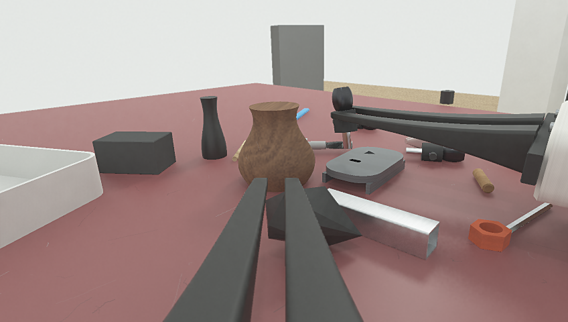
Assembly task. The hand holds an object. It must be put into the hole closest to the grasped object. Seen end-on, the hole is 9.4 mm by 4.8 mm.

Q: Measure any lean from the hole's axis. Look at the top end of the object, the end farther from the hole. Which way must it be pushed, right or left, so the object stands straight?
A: Right
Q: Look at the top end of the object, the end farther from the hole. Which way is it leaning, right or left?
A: Left
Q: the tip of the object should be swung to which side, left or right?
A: left
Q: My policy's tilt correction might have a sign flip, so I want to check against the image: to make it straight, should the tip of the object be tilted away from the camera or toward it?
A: The tip should be tilted away from the camera.
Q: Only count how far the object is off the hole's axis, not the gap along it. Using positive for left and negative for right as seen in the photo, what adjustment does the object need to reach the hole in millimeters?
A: -6 mm
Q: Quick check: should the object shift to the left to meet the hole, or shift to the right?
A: It should shift to the right.
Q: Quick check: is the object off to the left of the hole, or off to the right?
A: It's off to the left.
